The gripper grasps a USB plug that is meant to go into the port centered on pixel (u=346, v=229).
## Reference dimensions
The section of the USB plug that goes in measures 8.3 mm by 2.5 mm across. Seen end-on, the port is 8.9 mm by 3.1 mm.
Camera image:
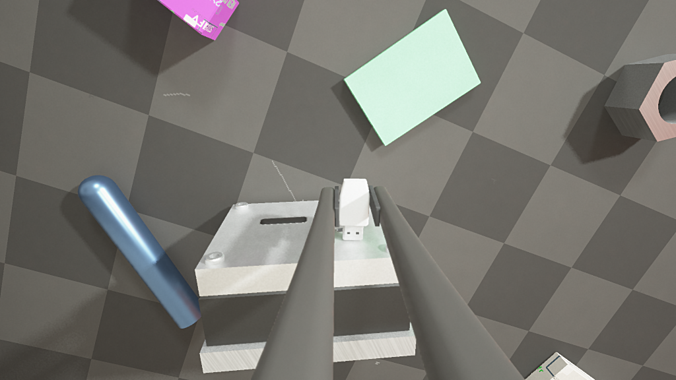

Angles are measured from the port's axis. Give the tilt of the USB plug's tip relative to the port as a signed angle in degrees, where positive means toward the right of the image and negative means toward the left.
-2.6°
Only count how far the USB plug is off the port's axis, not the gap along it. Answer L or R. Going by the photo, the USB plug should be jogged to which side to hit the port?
L
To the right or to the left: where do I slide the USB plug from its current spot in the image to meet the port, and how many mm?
To the left, 2.4 mm
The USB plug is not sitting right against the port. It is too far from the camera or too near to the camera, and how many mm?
Too near to the camera, by 9.8 mm.
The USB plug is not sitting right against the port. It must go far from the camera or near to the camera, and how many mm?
Far from the camera, by 9.8 mm.
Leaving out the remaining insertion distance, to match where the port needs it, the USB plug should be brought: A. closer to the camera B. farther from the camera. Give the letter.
B
